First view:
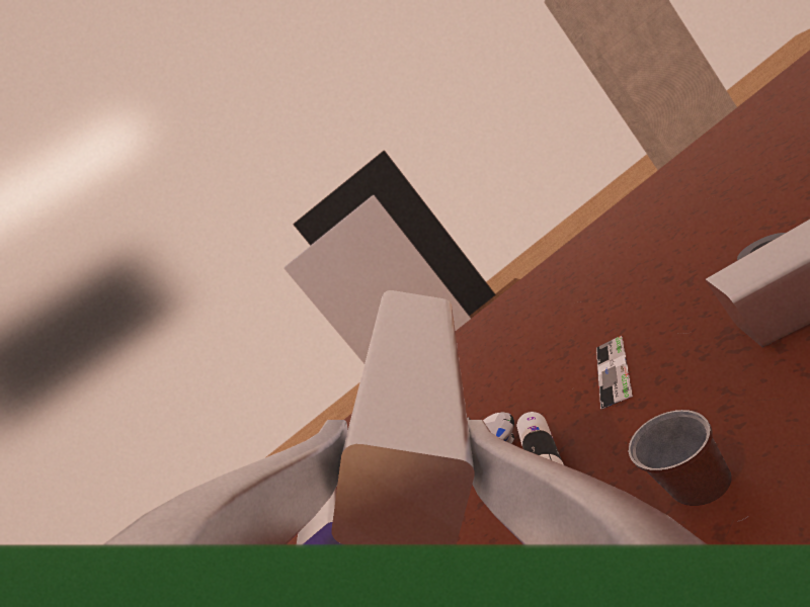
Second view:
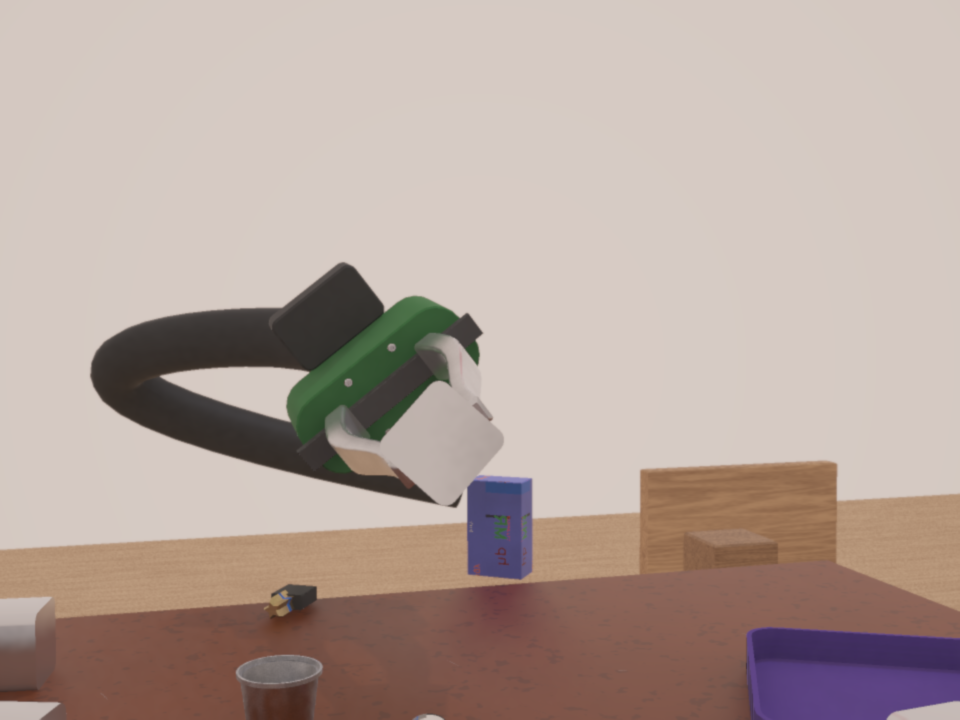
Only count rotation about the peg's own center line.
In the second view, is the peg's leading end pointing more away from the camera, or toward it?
Toward
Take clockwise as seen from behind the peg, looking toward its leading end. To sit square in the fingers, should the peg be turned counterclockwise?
Yes
